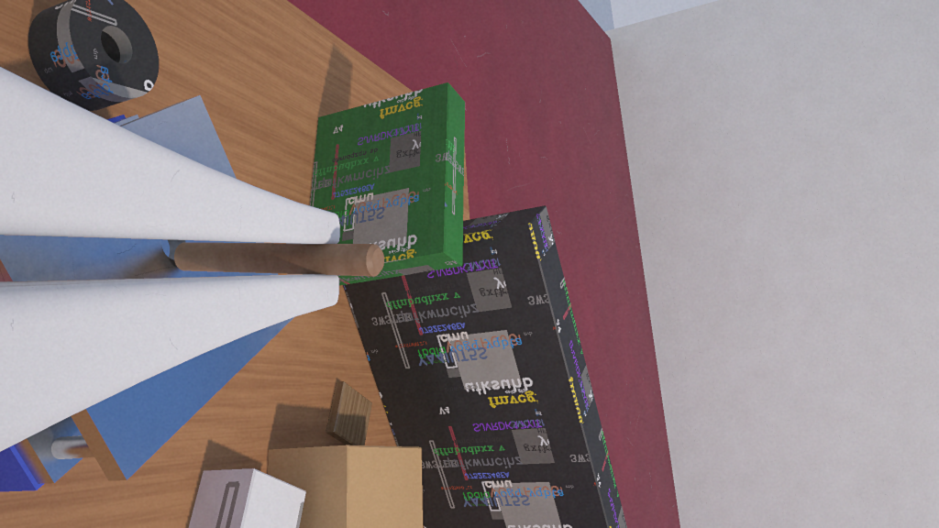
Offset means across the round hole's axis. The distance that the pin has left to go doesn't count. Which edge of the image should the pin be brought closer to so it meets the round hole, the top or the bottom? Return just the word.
top
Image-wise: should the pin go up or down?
Up
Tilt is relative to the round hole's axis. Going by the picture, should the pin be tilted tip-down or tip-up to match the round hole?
tip-down
